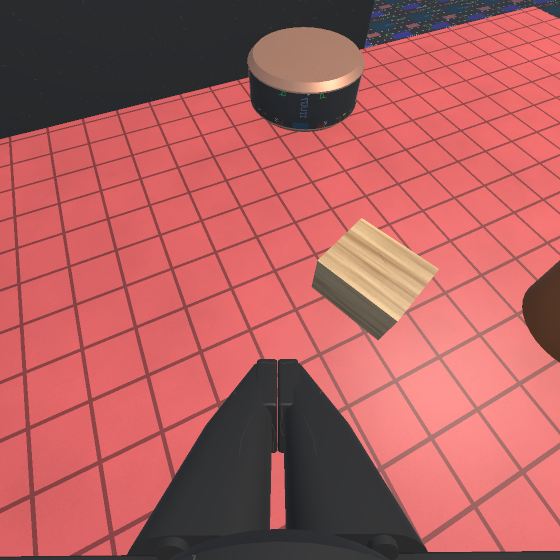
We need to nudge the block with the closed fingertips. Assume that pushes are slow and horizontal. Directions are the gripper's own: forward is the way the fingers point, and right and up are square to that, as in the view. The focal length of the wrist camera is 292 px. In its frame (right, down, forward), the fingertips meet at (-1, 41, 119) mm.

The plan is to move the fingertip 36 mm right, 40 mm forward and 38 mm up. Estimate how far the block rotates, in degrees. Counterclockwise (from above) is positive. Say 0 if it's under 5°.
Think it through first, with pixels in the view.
The push goes from (277, 380) to (350, 263).
In the view, it goes mostly up.
The center of mass is at (369, 278). Projected to the push's height, it's at (372, 274).
The push's line passes left of the center of mass.
Pushing up, left of the center of mass, turns it clockwise.
Answer: -30
